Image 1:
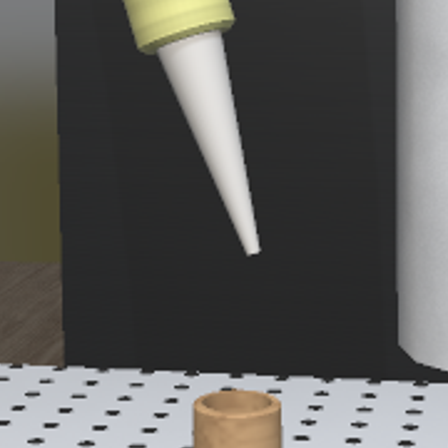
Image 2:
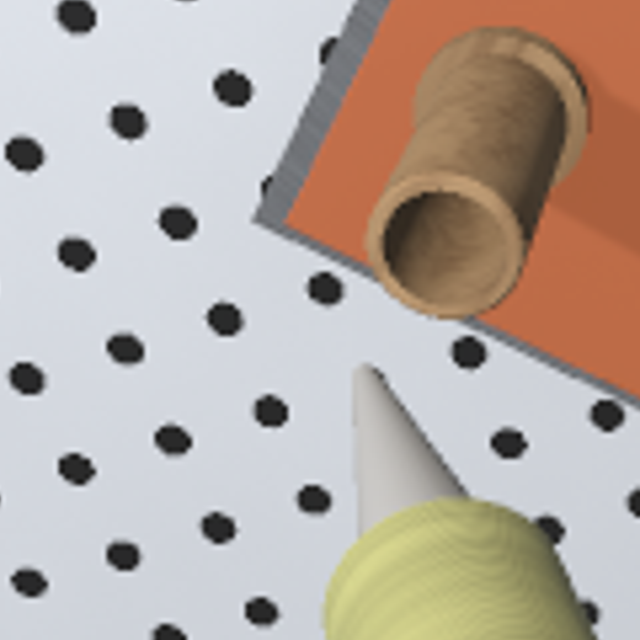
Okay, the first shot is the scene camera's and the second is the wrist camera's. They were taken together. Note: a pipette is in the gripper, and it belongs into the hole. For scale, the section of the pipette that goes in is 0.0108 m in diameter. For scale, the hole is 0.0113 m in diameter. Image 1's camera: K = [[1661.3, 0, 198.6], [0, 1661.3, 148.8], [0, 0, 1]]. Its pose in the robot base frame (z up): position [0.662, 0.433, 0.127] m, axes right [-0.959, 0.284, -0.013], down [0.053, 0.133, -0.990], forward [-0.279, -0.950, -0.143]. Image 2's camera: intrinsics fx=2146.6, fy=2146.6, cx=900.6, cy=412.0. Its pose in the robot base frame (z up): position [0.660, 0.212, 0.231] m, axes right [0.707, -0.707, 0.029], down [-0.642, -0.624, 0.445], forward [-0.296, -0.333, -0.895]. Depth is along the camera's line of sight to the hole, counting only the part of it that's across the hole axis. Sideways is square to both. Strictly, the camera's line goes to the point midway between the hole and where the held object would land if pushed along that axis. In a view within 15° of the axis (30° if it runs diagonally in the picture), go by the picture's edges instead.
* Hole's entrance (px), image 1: (237, 401)
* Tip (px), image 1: (253, 253)
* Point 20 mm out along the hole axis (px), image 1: (236, 280)
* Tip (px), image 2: (364, 376)
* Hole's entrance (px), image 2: (444, 249)
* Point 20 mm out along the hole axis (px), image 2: (406, 340)
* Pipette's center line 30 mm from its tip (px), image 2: (429, 557)
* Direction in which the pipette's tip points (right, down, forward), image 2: [-0.36, -0.43, 0.83]
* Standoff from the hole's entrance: 24.5 mm
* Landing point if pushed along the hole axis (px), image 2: (416, 260)
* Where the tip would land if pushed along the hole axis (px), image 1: (254, 402)
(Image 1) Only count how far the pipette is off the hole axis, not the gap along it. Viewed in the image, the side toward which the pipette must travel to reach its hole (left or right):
Left
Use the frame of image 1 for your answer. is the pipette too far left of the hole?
no
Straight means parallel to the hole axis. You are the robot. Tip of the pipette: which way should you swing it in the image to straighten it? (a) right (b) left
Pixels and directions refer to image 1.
b
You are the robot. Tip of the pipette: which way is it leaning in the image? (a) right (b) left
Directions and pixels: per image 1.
a
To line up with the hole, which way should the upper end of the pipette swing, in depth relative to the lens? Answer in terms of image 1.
Toward the lens
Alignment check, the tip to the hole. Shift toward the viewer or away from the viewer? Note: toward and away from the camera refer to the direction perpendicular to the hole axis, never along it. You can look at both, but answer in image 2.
Toward
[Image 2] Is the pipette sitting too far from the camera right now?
Yes
